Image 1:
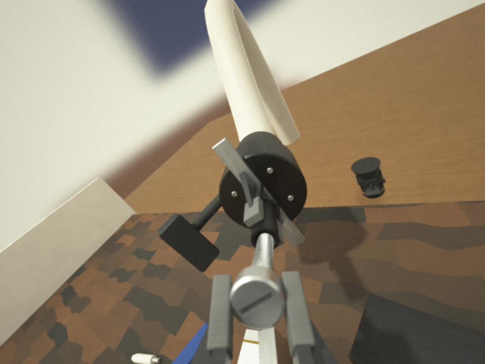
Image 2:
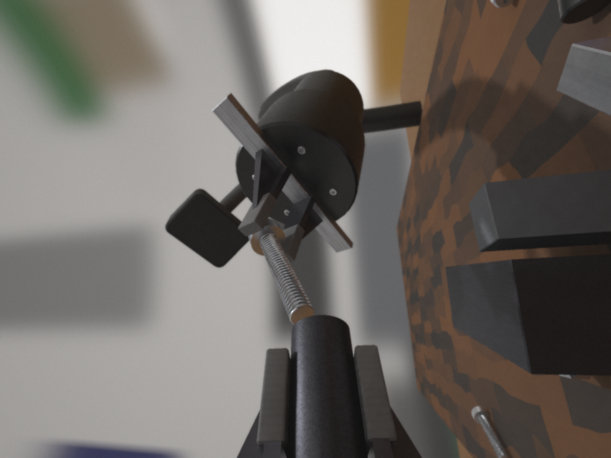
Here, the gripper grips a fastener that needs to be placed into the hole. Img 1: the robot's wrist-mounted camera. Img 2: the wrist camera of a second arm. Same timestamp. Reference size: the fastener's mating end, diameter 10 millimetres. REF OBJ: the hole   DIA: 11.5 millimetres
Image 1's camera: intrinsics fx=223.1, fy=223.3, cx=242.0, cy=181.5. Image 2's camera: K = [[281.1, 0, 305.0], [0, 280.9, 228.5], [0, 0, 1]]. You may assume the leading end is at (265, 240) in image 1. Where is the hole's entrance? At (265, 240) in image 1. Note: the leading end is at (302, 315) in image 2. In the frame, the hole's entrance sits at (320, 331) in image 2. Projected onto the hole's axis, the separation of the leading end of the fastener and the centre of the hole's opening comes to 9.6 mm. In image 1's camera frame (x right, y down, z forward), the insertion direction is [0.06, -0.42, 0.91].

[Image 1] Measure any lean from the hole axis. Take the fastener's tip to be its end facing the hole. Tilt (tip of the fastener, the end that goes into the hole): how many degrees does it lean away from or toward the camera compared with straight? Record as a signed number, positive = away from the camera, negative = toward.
20.8°

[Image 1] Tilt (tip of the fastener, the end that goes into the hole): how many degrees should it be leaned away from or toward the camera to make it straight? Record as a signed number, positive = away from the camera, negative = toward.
-20.8°

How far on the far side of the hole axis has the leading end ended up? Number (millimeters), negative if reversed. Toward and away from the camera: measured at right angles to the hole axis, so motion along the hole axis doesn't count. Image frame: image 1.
-7.9

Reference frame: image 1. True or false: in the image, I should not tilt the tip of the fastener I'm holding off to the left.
False

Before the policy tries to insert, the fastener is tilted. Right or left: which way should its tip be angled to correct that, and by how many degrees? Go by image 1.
Left, 3.9 degrees

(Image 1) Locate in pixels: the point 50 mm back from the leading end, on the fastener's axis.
(259, 281)

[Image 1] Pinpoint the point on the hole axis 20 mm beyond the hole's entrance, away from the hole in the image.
(266, 262)

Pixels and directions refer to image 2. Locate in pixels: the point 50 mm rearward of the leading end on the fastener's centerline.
(271, 246)

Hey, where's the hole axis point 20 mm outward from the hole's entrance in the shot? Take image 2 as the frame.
(318, 285)

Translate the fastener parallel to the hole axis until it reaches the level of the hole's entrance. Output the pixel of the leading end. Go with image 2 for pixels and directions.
(302, 339)

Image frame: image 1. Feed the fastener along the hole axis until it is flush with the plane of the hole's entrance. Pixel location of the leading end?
(265, 231)

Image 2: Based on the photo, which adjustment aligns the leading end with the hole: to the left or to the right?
Right

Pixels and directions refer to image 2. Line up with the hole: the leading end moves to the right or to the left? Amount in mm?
Right, 6.3 mm
